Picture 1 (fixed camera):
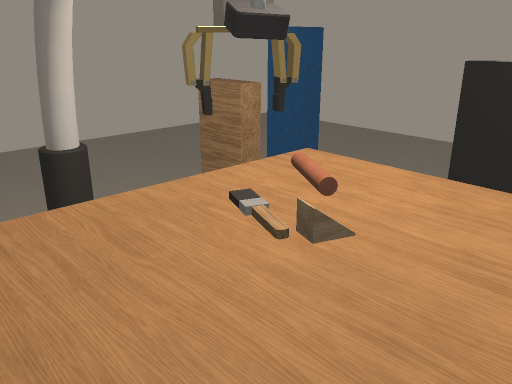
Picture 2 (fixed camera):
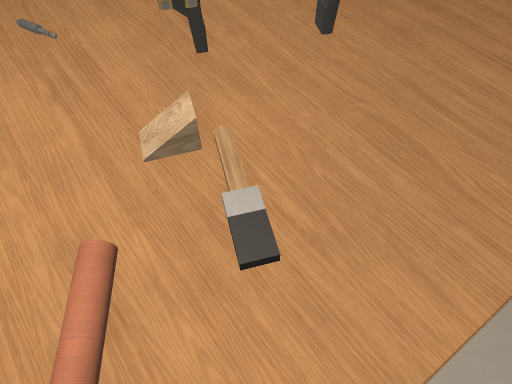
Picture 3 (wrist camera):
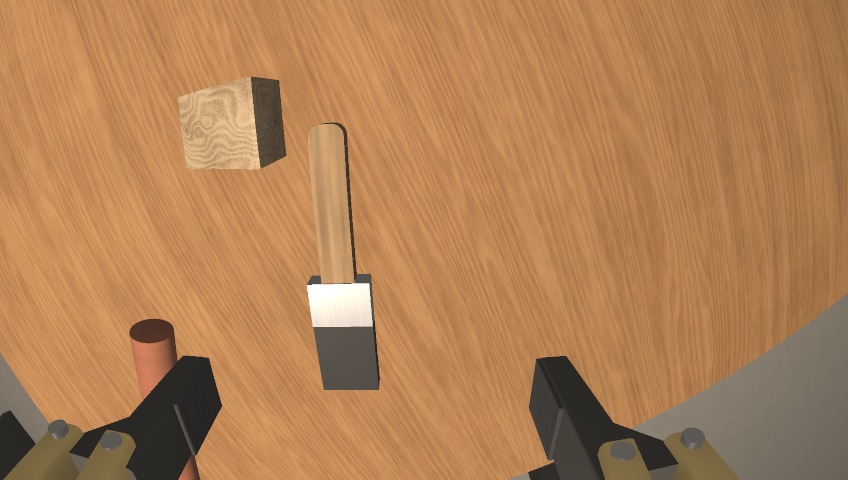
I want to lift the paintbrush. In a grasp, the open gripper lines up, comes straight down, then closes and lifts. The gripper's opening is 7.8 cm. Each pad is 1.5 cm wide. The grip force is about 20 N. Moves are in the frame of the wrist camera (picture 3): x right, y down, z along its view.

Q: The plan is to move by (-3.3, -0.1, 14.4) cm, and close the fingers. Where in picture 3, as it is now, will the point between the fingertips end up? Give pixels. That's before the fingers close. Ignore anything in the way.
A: (341, 300)

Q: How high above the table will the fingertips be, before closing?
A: 0.4 cm

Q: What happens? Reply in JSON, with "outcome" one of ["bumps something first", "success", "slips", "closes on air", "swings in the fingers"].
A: {"outcome": "success"}

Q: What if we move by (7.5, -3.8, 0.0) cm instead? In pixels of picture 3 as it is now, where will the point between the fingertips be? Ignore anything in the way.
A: (670, 228)

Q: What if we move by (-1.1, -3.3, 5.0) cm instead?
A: (353, 246)

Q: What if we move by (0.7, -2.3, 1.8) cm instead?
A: (400, 286)

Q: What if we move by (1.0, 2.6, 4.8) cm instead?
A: (416, 412)

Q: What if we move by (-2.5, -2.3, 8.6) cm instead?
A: (333, 267)

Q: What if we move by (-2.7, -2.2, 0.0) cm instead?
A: (255, 295)

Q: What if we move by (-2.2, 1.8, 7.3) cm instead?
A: (337, 371)

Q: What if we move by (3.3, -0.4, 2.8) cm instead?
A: (492, 345)
